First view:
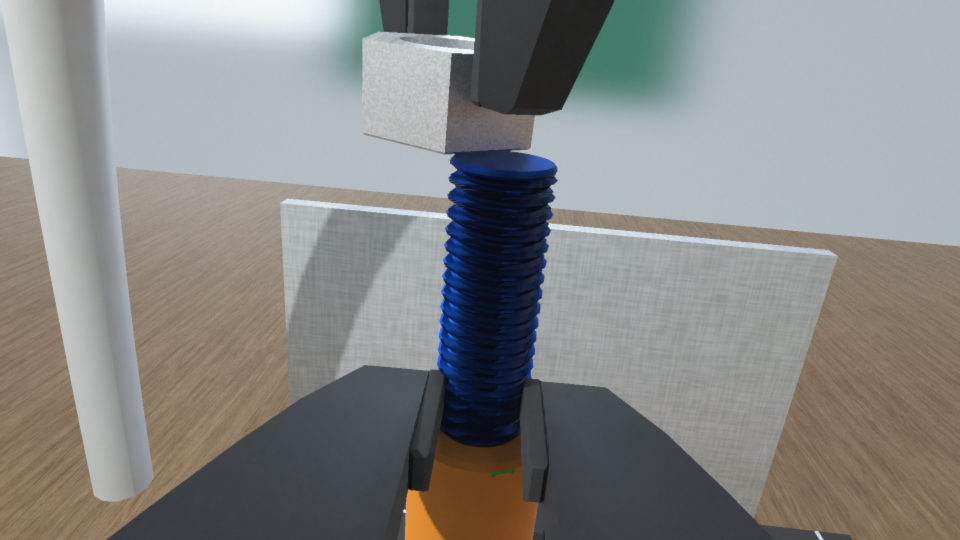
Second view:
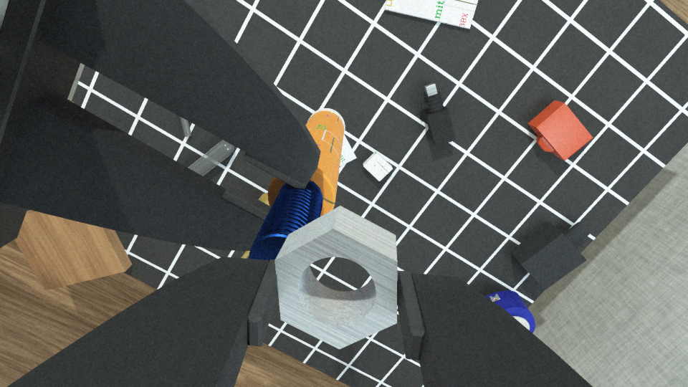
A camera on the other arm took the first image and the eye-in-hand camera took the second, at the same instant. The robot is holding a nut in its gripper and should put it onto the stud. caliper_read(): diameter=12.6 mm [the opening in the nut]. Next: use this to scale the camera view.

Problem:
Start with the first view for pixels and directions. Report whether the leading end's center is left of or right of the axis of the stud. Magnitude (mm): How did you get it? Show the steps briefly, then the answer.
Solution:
Leading end at (448, 131), stud at (504, 159)
Gap along the axis ≈ 0.9 mm
Pushed straight on, it lands at (448, 139)
Its miss has a component of 57.2 px left
Scale that way ≈ 8.67 px/mm
Offset = 57.2 / 8.67 = 6.6 mm
Final answer: 6.6 mm left
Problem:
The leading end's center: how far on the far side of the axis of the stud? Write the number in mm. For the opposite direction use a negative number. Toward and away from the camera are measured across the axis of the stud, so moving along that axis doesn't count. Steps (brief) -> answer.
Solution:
The first view: leading end at (448, 131), stud at (504, 159)
The second view: leading end at (342, 261), stud at (278, 262)
Let g be the gap along the axis, d the offset away from the first view's camera, and s the offset to the right in the first view
s ≈ -6.6 mm
In the first view it looks 2.7 mm out along the axis: 0.98 g + 0.19 d + 0.01 s = 2.7
In the second view it looks 11.0 mm across the axis (right is positive): 0.99 d - 0.16 s = 11.0
Solving: g = 0.9 mm, d = 10.0 mm
Final answer: 10.0
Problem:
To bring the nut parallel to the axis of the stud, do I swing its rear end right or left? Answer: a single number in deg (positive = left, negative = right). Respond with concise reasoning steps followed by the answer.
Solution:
Leading end at (448, 131)
10 mm back along its center line: (454, 45)
If it were straight, that would be at (453, 44)
The difference has a component of 1.3 px right
At about 8.66 px/mm, that's 1.3 / 8.66 = 0.2 mm
Its rear end leans asin(0.2 / 10) = 1° that way, so its leading end points left
Final answer: 1
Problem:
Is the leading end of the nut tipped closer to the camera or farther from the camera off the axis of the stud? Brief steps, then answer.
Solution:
If it were straight, the nut would be seen about 81° from end-on
It's seen about 77° from end-on
Its rear end leans 81 - 77 = 4° closer to the camera, so its leading end points farther from the camera
Final answer: farther
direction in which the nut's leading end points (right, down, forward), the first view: [-0.09, 0.89, 0.44]
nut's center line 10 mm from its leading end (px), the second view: (336, 291)
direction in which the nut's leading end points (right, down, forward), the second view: [0.10, -0.32, 0.94]
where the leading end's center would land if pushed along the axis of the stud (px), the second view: (342, 259)
